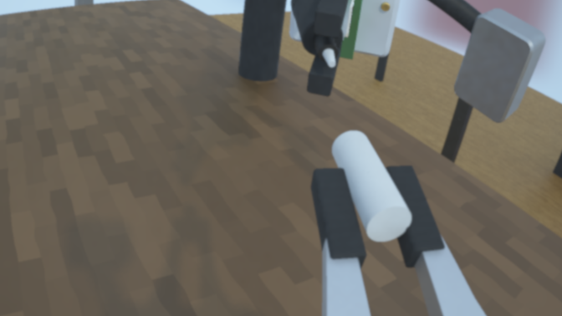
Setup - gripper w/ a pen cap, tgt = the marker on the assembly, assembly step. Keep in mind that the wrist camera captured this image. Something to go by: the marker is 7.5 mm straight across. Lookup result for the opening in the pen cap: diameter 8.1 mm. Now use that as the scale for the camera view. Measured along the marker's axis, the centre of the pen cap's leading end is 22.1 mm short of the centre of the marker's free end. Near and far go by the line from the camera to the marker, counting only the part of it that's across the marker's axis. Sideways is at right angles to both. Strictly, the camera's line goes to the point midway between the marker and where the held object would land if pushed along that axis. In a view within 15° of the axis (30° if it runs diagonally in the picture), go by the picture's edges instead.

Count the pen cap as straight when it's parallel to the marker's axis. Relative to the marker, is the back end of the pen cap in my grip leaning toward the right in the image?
Yes
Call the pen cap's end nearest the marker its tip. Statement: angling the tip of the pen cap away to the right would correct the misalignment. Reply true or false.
true
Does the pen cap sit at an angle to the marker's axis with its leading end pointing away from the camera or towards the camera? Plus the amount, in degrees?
8.5 degrees away
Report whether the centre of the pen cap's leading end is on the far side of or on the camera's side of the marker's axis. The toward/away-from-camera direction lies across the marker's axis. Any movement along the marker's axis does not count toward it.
Far side
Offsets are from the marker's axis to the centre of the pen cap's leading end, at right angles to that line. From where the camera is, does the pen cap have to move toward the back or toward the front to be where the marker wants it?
front
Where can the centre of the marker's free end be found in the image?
[332, 64]
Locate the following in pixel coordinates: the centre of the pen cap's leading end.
[350, 146]
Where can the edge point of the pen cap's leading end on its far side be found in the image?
[354, 160]
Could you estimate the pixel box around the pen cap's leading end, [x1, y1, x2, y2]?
[331, 130, 368, 162]
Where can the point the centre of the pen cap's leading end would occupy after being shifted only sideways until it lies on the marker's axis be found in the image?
[347, 107]
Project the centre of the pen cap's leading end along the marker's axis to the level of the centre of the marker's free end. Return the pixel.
[336, 101]
